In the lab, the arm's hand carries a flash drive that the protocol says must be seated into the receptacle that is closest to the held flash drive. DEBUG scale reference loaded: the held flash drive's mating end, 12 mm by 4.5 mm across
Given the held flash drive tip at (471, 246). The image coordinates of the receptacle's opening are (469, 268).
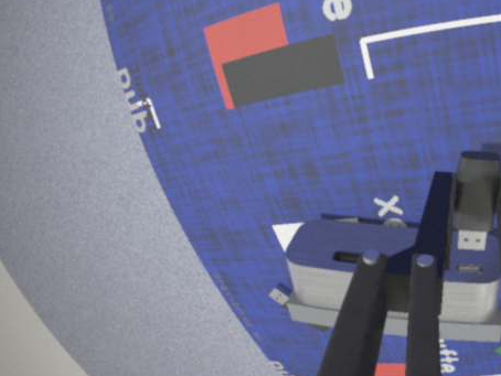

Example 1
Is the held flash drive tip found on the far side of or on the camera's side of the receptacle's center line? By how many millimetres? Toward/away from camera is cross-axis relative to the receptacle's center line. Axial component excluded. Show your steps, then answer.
Tip at (471, 246), receptacle at (469, 268)
Gap along the axis ≈ 14.4 mm
Pushed straight in, it lands at (469, 269)
Its miss has a component of 1.5 px towards the camera
Scale that way ≈ 1.41 px/mm
Offset = 1.5 / 1.41 = 1.1 mm
Answer: Camera's side, 1.1 mm
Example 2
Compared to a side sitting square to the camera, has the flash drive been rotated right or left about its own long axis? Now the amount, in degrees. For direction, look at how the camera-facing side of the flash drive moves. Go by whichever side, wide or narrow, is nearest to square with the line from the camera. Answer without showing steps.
Right, 3°
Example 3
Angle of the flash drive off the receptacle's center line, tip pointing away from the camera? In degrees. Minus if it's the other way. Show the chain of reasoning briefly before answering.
If it were straight, the flash drive would be seen about 51° from end-on
It's seen about 47° from end-on
Its tail end leans 51 - 47 = 4° towards the camera, so its tip points away from the camera
Answer: 4
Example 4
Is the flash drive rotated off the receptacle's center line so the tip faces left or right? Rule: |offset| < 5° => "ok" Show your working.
Tip at (471, 246)
30 mm back along its center line: (476, 192)
If it were straight, that would be at (476, 189)
The difference has a component of 0.4 px right
At about 2.45 px/mm, that's 0.4 / 2.45 = 0.2 mm
Its tail end leans asin(0.2 / 30) = 0° that way
Answer: ok
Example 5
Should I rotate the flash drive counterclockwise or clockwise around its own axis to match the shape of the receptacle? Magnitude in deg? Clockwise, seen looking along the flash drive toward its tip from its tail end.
0°
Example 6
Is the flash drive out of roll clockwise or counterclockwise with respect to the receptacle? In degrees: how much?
0°
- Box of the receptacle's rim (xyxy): [456, 263, 482, 272]
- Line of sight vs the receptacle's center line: 48°
